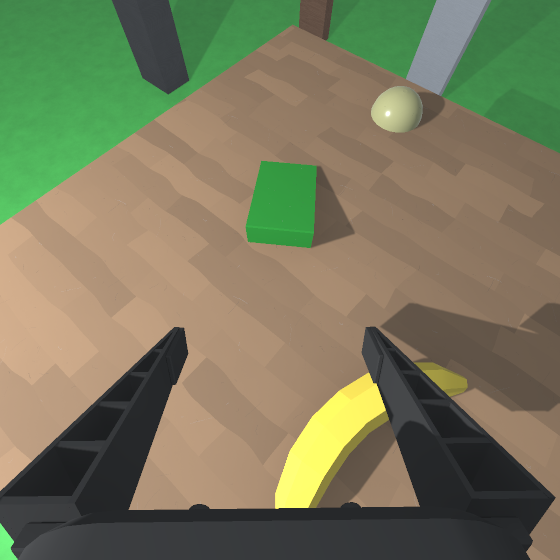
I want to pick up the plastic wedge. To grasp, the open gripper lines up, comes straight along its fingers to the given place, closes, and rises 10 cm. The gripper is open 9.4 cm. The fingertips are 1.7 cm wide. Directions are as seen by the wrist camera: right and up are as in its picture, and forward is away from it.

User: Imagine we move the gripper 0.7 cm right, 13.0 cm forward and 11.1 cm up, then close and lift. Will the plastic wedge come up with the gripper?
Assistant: Yes
